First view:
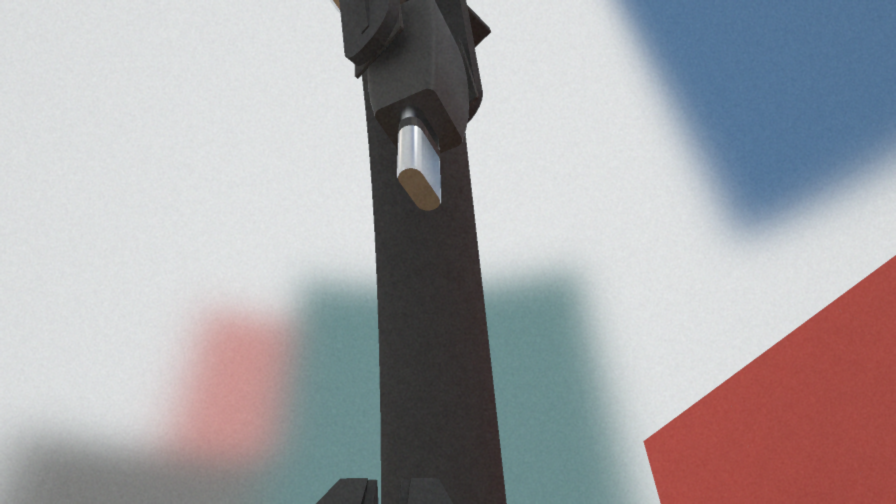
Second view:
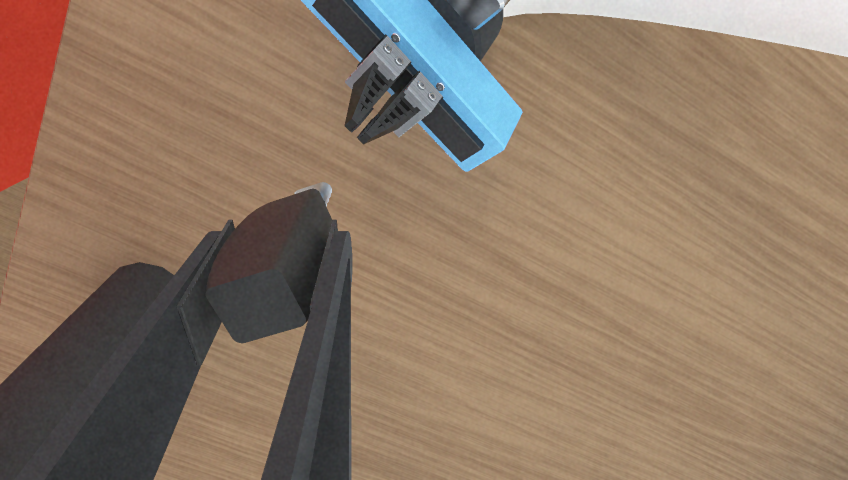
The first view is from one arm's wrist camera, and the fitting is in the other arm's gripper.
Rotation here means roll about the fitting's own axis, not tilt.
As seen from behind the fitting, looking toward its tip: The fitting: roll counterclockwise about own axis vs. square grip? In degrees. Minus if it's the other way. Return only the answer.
19

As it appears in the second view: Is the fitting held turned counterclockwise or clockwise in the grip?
Counterclockwise
